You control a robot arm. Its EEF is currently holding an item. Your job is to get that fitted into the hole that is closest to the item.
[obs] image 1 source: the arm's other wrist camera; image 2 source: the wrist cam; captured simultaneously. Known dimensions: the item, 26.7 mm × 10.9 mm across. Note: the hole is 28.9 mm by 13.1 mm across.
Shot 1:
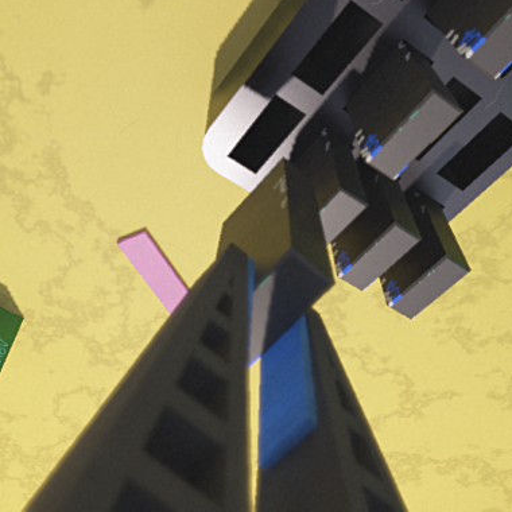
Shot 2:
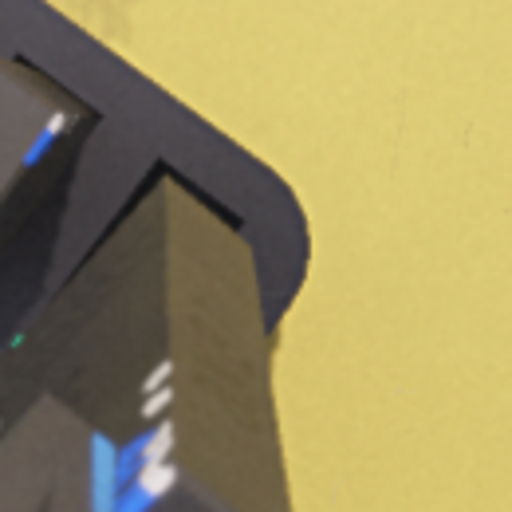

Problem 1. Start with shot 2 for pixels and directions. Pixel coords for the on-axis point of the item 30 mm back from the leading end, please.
[110, 429]

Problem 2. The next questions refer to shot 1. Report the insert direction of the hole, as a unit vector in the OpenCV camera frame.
[0.04, -0.54, 0.84]

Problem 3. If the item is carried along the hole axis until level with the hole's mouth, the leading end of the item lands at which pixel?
[263, 138]

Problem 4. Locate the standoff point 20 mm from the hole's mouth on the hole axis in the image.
[266, 165]

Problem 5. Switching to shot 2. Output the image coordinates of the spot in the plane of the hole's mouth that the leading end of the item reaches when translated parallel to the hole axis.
[135, 275]

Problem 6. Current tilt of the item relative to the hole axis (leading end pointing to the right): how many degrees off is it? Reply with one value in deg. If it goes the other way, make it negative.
-2

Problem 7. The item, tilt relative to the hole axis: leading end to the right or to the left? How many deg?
left, 2 deg

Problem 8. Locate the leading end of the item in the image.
[118, 305]

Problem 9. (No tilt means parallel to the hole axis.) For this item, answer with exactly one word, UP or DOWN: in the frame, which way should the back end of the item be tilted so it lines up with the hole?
UP

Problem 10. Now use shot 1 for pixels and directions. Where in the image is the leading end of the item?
[266, 201]

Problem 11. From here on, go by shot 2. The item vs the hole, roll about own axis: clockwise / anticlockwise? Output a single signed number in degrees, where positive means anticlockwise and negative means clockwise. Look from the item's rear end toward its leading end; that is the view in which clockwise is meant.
-5

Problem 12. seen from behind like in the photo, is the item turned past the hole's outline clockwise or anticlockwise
clockwise

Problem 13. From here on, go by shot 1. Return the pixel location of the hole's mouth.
[265, 136]

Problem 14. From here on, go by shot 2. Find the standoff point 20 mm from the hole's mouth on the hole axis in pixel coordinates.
[122, 298]

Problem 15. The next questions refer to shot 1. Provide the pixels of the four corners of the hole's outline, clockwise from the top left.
[275, 93], [307, 114], [255, 175], [225, 156]

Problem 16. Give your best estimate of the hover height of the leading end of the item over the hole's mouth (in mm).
38.5 mm

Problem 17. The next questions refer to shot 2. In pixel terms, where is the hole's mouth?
[130, 284]

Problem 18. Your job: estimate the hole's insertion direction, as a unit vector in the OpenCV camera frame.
[0.12, -0.05, 0.99]

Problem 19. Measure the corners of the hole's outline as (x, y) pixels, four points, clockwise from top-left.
[158, 156], [246, 220], [102, 410], [17, 345]

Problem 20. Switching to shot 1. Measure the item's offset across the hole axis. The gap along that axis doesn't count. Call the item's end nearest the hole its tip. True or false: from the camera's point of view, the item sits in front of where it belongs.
False

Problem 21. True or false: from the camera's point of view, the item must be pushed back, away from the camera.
False

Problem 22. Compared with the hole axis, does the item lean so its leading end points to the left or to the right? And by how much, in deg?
right, 1 deg
